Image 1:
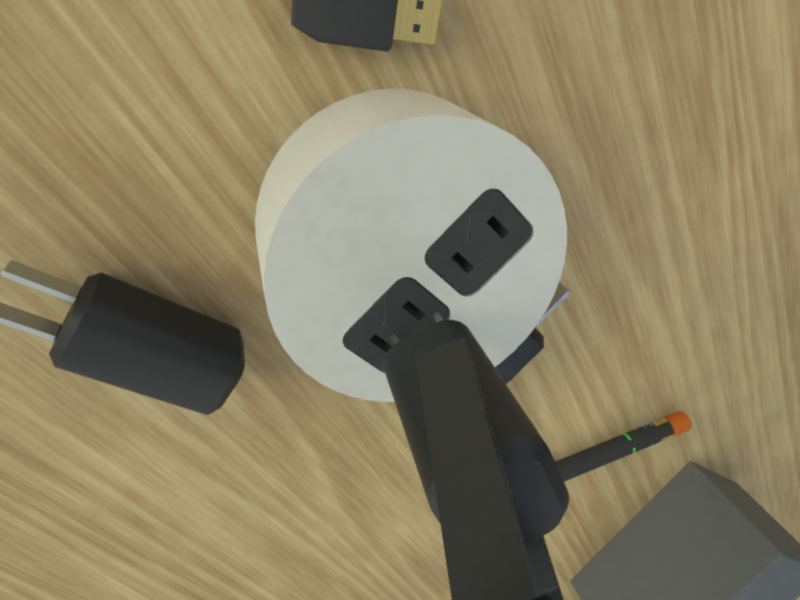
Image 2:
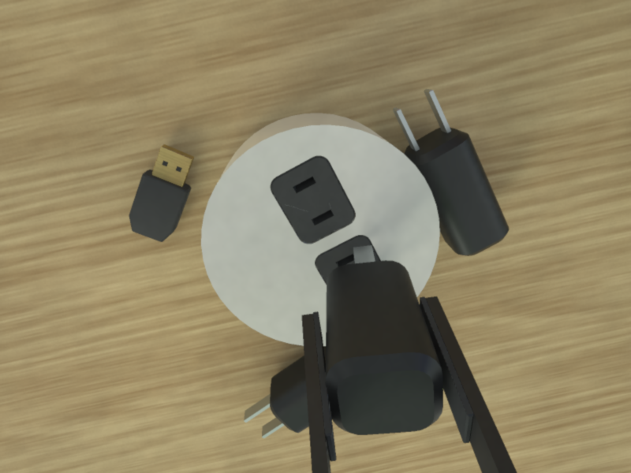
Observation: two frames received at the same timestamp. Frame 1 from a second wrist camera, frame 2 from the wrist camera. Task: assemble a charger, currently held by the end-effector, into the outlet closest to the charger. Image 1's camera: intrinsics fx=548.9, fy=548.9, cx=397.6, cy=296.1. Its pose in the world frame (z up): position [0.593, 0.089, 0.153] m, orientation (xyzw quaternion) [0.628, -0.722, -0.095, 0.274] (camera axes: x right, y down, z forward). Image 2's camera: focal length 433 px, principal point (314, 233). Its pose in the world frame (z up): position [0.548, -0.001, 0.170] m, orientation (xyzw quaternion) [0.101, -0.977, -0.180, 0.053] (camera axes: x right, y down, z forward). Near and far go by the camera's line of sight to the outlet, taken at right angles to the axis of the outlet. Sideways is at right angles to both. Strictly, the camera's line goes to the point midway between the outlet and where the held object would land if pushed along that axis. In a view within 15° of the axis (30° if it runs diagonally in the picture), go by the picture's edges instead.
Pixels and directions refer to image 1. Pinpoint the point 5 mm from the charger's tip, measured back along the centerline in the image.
(423, 341)
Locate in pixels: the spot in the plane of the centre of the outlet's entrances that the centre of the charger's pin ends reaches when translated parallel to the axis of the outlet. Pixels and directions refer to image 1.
(416, 329)
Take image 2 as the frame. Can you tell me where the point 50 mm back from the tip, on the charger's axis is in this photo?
(379, 363)
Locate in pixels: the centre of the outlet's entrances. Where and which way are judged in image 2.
(354, 274)
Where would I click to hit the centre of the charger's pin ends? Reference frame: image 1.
(418, 332)
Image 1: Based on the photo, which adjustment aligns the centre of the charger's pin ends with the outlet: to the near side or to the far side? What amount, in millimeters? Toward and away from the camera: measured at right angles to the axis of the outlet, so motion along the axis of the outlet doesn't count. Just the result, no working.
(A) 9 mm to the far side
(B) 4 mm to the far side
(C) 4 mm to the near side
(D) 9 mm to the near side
C
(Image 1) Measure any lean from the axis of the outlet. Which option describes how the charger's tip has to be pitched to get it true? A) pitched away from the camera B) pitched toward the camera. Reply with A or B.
B
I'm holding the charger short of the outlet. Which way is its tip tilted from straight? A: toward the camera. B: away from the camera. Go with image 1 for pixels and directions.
B
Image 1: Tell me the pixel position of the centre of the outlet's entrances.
(397, 327)
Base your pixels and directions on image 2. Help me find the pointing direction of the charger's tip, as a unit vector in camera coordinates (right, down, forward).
[0.03, -0.41, 0.91]
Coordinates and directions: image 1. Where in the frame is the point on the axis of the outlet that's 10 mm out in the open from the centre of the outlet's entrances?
(408, 348)
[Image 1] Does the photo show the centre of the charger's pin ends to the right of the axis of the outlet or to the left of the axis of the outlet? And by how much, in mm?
right, 4 mm
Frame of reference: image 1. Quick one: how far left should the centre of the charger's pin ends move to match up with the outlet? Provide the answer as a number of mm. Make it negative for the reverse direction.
4
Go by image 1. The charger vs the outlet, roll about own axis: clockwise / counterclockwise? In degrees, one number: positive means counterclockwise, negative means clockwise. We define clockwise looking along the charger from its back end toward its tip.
-20.0
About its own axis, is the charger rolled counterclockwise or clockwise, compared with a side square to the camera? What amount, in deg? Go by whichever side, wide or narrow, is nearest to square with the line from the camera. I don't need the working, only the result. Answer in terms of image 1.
counterclockwise, 1.4°
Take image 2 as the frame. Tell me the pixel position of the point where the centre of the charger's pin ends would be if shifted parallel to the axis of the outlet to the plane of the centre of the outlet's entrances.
(363, 262)
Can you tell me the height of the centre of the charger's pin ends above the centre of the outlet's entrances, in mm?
2 mm
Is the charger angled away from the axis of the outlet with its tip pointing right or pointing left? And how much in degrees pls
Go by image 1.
right, 2.1°
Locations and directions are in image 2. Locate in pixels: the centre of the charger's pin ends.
(364, 264)
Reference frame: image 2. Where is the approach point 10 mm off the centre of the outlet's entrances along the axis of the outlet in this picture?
(359, 288)
